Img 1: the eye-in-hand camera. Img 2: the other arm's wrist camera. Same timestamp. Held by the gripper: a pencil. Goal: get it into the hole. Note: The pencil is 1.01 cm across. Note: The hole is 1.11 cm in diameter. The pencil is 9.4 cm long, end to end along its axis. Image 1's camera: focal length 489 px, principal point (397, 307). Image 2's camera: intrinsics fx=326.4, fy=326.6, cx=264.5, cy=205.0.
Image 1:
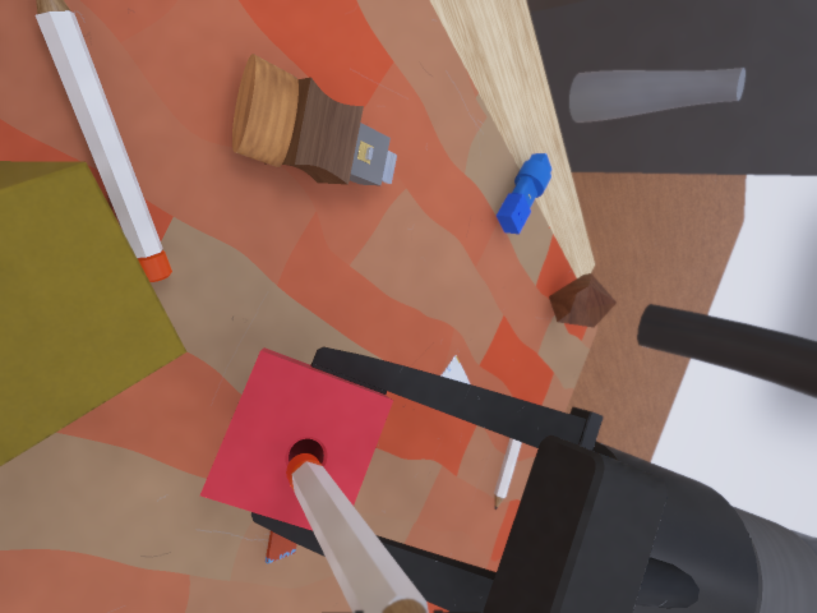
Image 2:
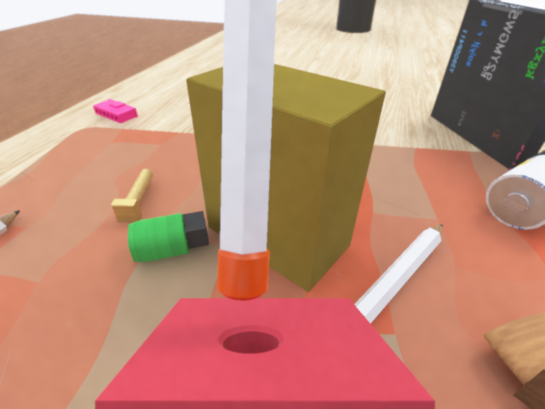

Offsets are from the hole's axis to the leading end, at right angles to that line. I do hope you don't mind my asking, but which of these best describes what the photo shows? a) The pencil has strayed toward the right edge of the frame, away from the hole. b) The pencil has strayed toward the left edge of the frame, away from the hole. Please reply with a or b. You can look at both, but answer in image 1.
b
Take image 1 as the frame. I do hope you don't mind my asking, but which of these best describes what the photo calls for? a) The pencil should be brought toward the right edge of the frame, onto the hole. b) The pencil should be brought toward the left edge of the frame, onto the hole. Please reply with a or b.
a
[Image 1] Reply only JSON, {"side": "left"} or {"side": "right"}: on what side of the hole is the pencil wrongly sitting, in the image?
{"side": "left"}
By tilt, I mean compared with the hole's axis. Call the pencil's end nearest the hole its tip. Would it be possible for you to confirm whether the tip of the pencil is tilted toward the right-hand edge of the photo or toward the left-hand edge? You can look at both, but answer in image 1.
It is tilted toward the left-hand edge.
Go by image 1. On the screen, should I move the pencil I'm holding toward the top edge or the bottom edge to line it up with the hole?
top
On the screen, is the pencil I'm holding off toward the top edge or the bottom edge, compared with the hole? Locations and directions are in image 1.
bottom
